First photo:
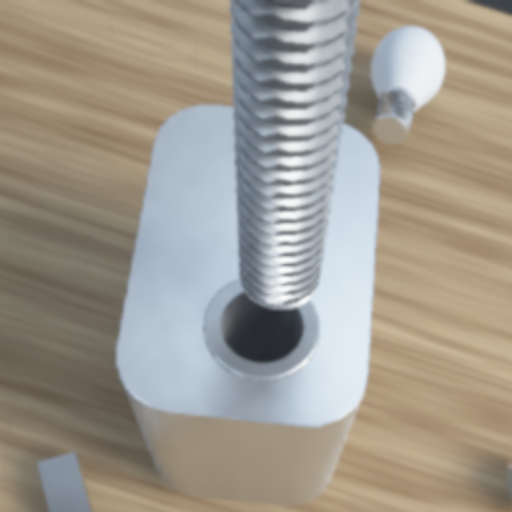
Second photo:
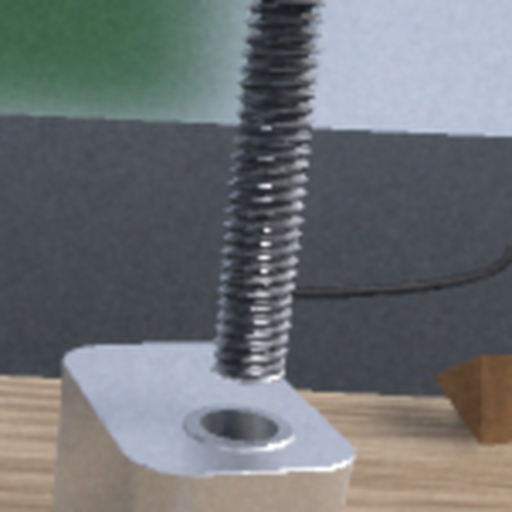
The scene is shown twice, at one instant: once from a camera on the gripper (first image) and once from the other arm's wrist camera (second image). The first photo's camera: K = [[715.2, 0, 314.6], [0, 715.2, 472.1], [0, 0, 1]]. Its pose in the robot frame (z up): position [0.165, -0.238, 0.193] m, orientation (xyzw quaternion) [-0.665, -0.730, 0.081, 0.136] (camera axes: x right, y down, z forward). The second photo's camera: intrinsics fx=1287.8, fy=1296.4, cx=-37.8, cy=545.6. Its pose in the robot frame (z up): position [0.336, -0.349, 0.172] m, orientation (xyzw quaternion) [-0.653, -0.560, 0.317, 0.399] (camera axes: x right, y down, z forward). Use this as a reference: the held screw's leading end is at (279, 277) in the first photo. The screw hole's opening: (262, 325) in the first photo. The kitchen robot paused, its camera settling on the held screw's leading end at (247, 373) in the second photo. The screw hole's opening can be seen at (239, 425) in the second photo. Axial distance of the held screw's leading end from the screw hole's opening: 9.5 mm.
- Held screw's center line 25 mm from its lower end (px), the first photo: (285, 181)
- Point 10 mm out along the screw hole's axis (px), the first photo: (263, 299)
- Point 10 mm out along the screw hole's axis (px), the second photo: (245, 381)
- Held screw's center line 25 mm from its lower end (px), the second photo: (259, 257)
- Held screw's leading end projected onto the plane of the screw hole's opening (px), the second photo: (241, 414)
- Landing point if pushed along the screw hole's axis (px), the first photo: (277, 302)

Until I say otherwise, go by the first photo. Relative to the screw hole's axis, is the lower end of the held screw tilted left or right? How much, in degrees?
1° right

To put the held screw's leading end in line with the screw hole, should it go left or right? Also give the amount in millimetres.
2.9 mm left

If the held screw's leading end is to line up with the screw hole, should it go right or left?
Left

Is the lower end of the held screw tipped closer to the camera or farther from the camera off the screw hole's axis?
Closer

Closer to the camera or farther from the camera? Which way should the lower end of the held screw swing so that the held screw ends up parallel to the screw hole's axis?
Farther

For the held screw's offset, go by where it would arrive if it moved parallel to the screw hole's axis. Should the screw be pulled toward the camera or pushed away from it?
pulled

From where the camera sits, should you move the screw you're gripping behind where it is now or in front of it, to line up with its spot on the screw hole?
In front

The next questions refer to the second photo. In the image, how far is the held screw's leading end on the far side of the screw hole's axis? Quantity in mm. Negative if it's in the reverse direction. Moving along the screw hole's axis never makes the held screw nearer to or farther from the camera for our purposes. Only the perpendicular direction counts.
+6.1
